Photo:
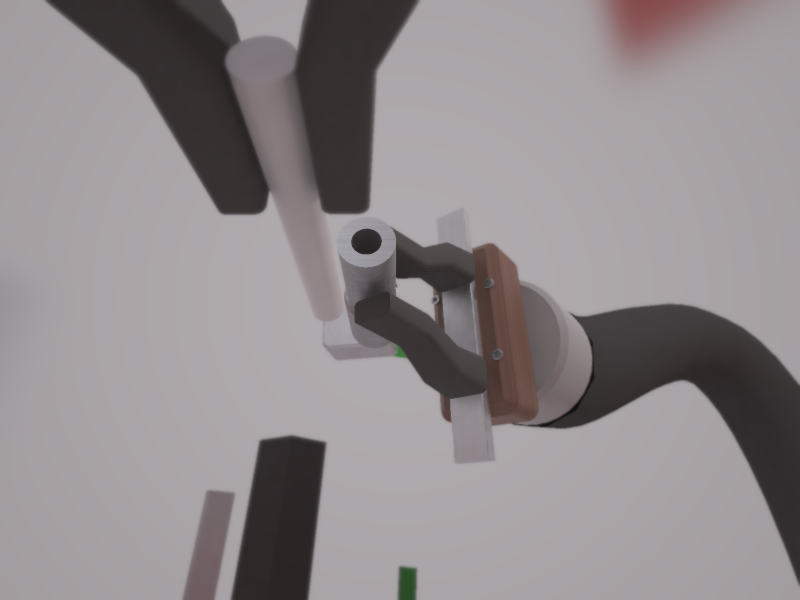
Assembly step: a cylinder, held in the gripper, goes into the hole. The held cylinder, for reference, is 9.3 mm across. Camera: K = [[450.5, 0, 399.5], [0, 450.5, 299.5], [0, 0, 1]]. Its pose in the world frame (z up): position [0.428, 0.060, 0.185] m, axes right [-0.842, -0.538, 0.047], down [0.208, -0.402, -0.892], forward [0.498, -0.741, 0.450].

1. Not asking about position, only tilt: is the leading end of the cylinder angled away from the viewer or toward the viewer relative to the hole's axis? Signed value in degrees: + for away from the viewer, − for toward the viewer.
-0.6
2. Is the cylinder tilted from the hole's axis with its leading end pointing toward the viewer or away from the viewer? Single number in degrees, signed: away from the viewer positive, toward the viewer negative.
-0.6
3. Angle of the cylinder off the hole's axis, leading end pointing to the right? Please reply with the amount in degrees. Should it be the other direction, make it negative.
-1.1
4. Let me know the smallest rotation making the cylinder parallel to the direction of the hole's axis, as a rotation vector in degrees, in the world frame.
[-1, 0, -1]
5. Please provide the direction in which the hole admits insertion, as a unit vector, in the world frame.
[0.55, -0.83, 0.02]
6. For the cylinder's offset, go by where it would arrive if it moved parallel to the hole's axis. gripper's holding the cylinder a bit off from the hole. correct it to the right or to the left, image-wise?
to the right
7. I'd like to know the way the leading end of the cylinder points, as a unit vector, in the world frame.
[0.56, -0.83, 0.01]
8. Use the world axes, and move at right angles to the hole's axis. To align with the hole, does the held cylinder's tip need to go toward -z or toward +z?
+z
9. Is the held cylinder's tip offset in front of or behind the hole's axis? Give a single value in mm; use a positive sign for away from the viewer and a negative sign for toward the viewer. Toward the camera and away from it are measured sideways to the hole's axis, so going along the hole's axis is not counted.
-21.2
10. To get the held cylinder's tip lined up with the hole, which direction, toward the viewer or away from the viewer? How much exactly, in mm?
away, 21.2 mm
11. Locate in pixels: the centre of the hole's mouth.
(366, 241)
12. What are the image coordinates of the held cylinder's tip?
(327, 306)
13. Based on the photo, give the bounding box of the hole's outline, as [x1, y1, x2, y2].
[351, 228, 381, 254]
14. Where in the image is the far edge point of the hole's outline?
(363, 228)
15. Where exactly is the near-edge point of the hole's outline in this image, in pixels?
(369, 254)
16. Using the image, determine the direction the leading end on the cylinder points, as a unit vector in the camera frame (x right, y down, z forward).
[-0.03, 0.44, 0.90]
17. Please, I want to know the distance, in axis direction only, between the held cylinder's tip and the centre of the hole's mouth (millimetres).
3.3 mm
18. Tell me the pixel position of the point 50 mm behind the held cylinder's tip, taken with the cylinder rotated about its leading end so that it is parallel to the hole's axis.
(291, 191)
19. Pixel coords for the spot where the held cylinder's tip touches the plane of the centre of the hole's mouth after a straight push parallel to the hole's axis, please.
(329, 311)
